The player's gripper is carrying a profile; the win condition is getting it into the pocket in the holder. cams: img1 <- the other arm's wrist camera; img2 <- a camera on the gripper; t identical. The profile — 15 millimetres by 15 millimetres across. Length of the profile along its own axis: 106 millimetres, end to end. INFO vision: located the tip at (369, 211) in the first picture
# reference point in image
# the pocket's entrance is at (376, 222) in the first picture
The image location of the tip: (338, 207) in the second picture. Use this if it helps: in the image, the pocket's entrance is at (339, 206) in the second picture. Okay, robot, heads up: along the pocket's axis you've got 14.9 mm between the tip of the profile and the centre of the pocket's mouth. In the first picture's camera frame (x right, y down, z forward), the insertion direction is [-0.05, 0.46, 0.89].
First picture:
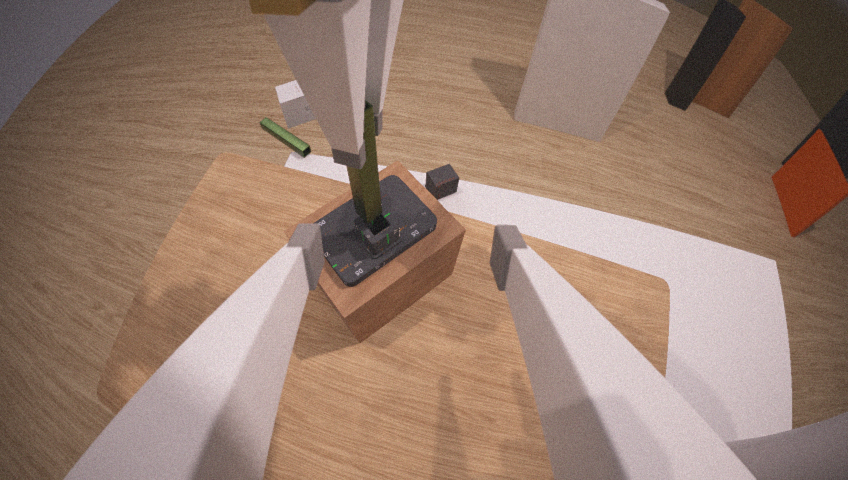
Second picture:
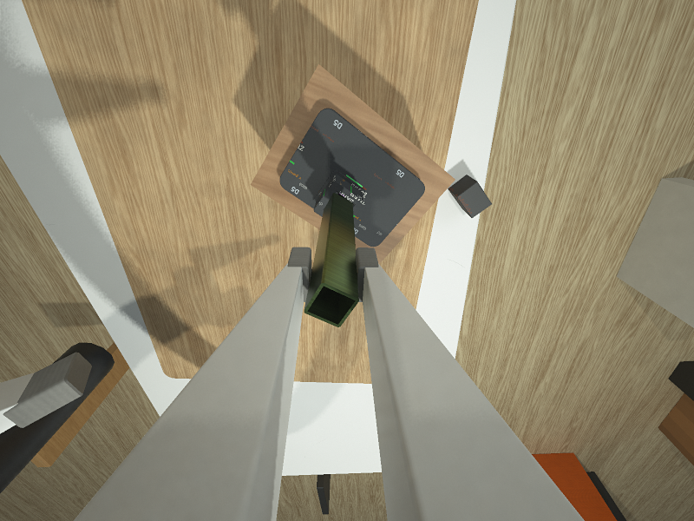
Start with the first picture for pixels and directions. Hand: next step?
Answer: Twist the profile 6° clockwise, as seen from its tail end. Move the profile 4.5 mm right and 1.8 mm towards the camera. Then push it straight in.

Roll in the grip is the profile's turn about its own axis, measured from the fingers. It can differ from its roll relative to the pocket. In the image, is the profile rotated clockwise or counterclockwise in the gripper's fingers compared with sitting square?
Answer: clockwise

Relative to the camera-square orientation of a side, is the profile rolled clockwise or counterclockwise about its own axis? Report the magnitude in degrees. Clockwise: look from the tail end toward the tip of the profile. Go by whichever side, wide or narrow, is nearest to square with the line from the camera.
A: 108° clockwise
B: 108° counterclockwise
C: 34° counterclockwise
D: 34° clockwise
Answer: C
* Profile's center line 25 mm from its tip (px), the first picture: (366, 193)
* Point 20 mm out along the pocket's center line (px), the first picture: (374, 209)
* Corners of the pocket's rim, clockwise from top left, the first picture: (362, 221), (378, 211), (390, 224), (374, 235)
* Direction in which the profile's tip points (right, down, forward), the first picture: [-0.05, 0.46, 0.89]
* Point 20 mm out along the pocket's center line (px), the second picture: (338, 216)
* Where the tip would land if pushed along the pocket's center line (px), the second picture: (338, 200)
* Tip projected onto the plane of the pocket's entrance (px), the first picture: (370, 221)

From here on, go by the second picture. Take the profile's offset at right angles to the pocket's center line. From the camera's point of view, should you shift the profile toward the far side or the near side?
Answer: The far side

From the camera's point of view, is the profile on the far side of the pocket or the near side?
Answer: The near side
